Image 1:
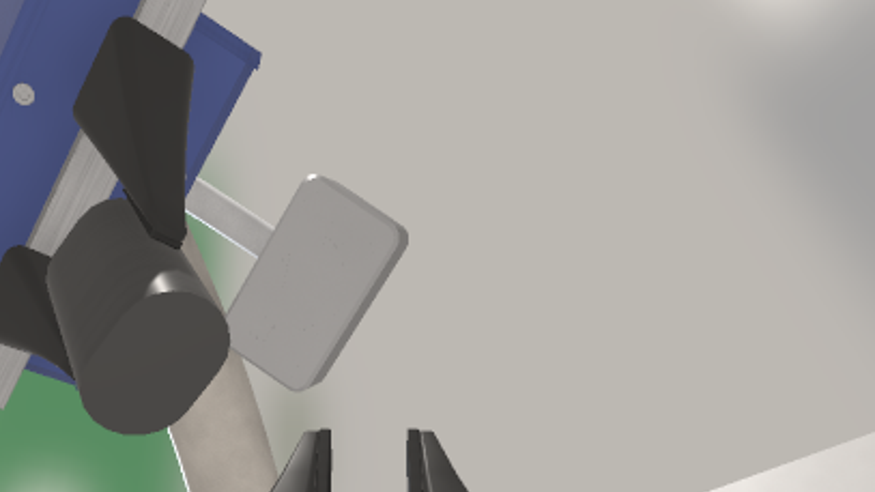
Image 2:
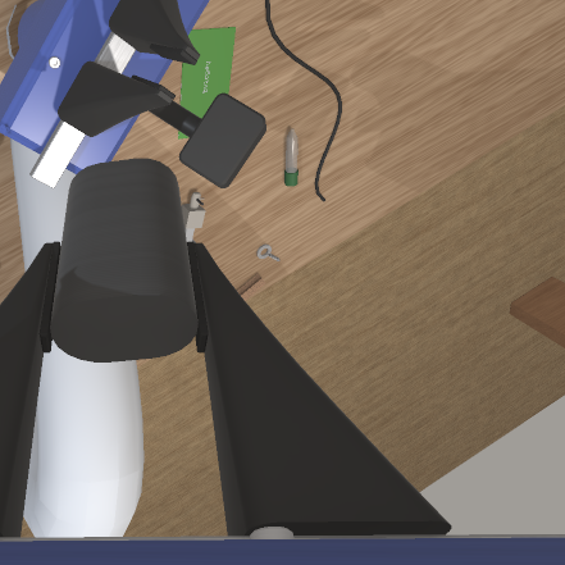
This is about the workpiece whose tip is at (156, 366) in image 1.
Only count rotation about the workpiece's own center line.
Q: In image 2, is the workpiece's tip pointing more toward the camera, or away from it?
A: away

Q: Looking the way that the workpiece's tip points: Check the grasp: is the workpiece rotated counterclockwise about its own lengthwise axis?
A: yes
